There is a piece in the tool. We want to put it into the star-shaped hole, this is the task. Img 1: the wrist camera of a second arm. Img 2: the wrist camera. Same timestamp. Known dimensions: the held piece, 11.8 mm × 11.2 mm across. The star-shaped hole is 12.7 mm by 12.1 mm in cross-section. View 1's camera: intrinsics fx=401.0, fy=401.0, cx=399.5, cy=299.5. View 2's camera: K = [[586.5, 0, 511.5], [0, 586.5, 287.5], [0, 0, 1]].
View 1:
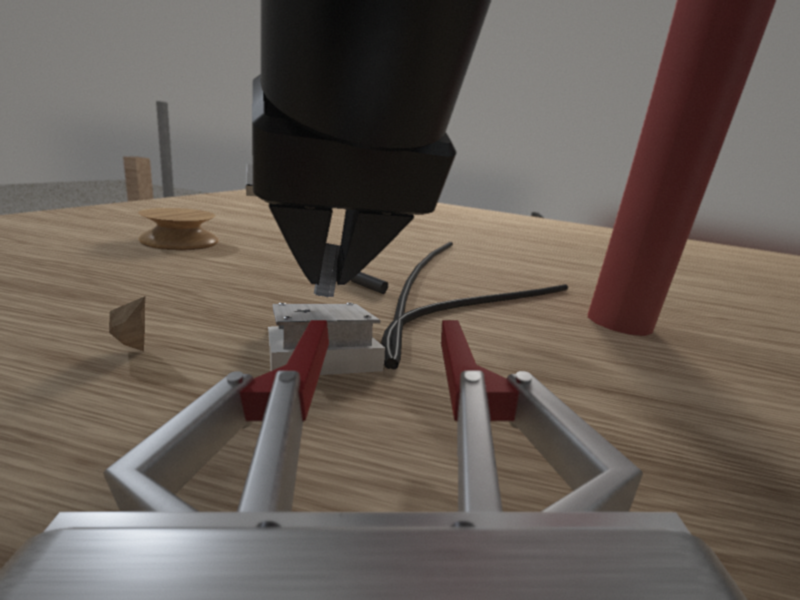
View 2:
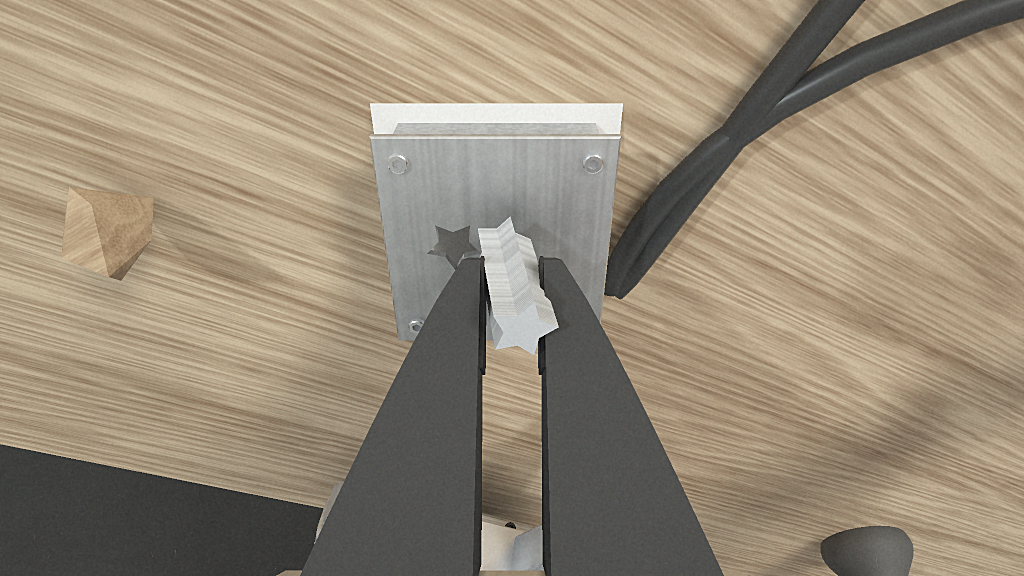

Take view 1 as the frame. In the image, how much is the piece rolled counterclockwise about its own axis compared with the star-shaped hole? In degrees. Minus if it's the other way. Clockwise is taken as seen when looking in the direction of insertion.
19
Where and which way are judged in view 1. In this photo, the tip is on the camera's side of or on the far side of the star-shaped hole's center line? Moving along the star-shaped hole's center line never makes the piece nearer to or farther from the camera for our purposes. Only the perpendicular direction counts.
Far side
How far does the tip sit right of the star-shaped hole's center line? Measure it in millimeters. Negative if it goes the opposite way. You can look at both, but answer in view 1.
10.4
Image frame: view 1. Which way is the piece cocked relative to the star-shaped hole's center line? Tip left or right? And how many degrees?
8 degrees left
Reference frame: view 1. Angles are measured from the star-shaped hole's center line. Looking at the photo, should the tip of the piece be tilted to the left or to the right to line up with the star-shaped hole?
To the right.
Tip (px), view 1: (323, 295)
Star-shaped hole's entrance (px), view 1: (304, 310)
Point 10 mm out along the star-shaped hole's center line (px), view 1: (304, 293)
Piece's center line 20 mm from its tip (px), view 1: (328, 261)
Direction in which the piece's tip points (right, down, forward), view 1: [-0.18, 0.98, 0.10]
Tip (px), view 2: (501, 241)
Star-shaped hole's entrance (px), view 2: (453, 246)
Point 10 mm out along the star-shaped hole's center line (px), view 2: (450, 269)
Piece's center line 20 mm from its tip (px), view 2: (515, 296)
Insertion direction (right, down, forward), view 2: [0.00, -0.57, 0.82]
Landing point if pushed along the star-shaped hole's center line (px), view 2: (502, 223)
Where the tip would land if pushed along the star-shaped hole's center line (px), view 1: (322, 309)
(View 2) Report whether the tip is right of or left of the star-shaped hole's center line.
Right
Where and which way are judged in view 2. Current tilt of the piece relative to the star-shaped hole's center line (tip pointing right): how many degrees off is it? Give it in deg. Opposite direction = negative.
-8
